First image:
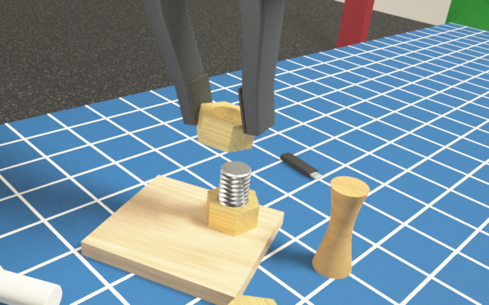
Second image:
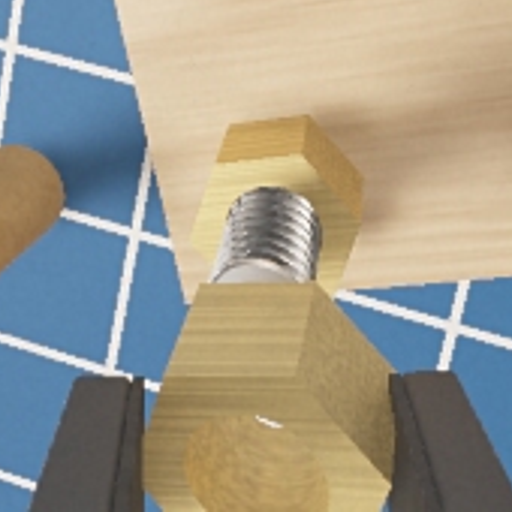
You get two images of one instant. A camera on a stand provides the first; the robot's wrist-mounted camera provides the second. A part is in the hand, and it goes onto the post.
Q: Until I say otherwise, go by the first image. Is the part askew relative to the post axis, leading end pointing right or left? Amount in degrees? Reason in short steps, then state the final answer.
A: Leading end at (223, 138)
10 mm back along its center line: (226, 123)
If it were straight, that would be at (224, 123)
The difference has a component of 1.8 px right
At about 1.67 px/mm, that's 1.8 / 1.67 = 1.1 mm
Its back end leans asin(1.1 / 10) = 6° that way, so its leading end points left
Answer: Left, 6 degrees
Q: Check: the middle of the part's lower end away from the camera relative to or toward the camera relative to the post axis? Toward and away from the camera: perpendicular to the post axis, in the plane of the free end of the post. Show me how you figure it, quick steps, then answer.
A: The first image: leading end at (223, 138), post at (236, 168)
The second image: leading end at (280, 372), post at (257, 311)
Let g be the gap along the axis, d the offset away from the first image's camera, and s the offset to the right in the first image
s ≈ -9.5 mm
In the first image it looks 17.0 mm out along the axis: 0.87 g + 0.49 d + 0.01 s = 17.0
In the second image it looks 5.4 mm across the axis (right is positive): 0.69 d - 0.73 s = 5.4
Solving: g = 20.9 mm, d = -2.2 mm
Answer: Toward
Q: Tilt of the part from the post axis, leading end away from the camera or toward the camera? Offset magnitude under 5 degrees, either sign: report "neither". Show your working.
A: If it were straight, the part would be seen about 64° from end-on
It's seen about 65° from end-on
Its back end leans 65 - 64 = 1° away from the camera, so its leading end points toward the camera
Answer: neither
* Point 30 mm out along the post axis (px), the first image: (240, 125)
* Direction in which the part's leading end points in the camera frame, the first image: [-0.20, 0.88, 0.43]
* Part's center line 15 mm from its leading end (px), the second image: (258, 465)
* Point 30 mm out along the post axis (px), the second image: (226, 460)
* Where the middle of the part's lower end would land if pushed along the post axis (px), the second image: (294, 280)
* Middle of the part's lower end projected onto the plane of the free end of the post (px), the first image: (220, 168)
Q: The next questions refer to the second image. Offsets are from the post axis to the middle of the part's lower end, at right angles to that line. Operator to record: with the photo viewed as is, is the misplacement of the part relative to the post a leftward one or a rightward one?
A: Rightward
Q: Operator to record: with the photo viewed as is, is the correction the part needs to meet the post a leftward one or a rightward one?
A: Leftward
